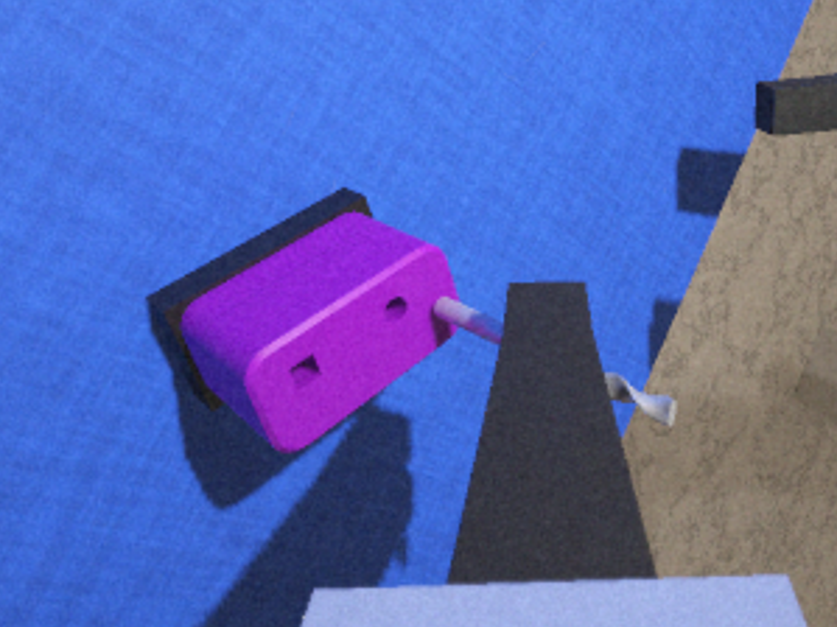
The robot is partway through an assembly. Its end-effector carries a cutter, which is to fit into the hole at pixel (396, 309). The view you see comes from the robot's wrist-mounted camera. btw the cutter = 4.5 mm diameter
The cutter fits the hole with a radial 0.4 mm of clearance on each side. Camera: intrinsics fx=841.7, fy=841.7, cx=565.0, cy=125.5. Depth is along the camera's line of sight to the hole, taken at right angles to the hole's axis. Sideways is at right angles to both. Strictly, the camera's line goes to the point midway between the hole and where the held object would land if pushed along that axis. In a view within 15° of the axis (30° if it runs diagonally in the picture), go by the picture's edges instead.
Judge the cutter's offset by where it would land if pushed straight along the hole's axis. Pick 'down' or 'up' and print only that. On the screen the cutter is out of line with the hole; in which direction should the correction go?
down
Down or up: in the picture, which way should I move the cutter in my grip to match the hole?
down
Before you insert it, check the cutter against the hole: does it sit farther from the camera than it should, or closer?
Farther
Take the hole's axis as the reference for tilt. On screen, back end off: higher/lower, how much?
Higher, 2°
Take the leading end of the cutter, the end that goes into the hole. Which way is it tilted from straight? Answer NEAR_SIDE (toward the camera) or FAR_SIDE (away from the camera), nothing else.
NEAR_SIDE
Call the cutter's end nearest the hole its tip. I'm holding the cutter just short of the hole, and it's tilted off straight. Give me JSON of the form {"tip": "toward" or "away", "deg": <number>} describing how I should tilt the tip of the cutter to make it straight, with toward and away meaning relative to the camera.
{"tip": "away", "deg": 2}
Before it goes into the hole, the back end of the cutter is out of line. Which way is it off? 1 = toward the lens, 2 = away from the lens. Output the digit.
2
